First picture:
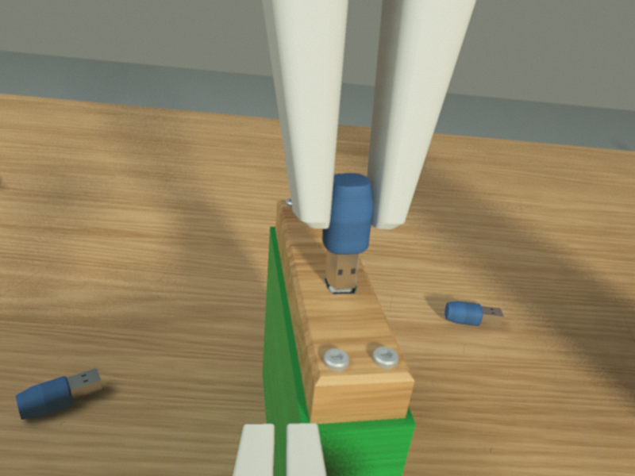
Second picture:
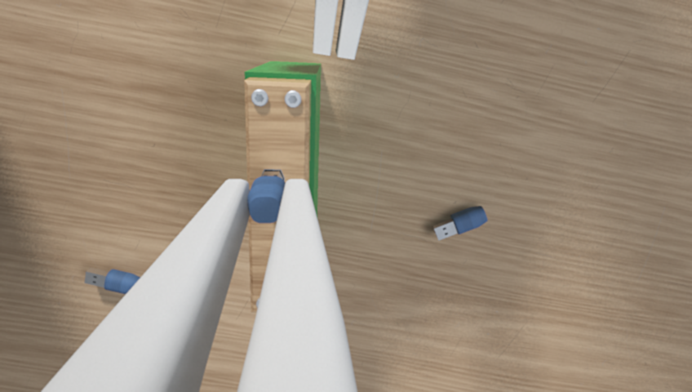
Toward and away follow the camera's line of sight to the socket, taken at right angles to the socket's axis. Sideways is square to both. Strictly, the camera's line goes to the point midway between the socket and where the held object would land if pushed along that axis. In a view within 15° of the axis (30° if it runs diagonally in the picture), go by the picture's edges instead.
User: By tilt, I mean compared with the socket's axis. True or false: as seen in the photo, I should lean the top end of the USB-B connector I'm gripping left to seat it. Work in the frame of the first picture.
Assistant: False
